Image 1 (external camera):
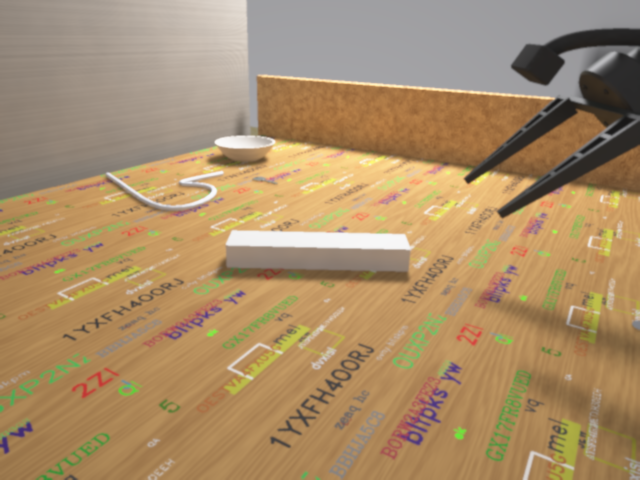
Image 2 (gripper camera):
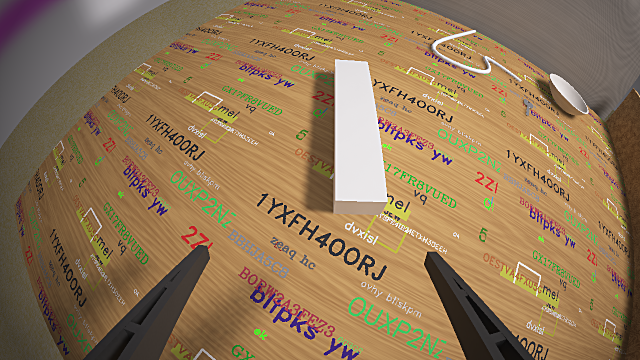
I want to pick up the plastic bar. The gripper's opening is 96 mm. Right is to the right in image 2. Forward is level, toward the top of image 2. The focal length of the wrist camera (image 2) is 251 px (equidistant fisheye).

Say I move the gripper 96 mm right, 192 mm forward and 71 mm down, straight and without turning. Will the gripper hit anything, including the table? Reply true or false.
true
